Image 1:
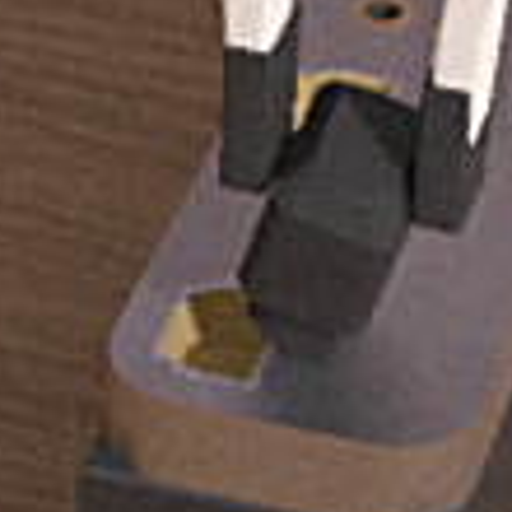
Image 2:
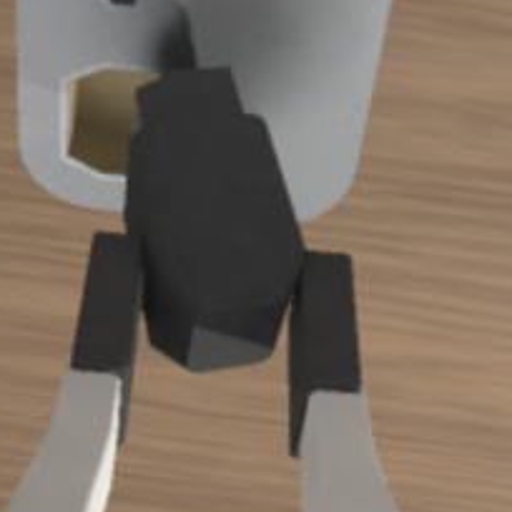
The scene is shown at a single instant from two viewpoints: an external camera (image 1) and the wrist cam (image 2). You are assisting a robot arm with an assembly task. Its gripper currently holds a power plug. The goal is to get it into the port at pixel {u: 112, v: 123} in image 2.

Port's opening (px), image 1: (222, 330)
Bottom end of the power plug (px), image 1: (303, 295)
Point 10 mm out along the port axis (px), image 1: (225, 269)
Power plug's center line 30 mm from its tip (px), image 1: (360, 163)
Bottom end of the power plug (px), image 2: (177, 114)
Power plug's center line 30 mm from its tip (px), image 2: (225, 299)
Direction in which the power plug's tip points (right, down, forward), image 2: [-0.24, -0.78, 0.59]
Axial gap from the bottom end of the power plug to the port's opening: 4.0 mm
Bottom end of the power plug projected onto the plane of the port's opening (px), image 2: (179, 97)
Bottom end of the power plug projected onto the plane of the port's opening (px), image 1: (301, 319)
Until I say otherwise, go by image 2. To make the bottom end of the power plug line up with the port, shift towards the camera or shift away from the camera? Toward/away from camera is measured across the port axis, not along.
Away
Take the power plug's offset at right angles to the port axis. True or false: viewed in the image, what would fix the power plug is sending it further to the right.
False
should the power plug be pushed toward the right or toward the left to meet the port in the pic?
toward the left
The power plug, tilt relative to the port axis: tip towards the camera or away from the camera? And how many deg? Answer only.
Towards, 13 degrees
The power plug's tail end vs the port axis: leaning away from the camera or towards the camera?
Away
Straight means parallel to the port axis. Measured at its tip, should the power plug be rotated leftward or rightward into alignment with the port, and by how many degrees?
Rightward, 17°
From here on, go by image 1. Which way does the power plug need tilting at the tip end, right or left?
Right
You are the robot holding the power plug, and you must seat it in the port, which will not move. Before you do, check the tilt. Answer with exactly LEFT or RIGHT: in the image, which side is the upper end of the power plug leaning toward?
RIGHT
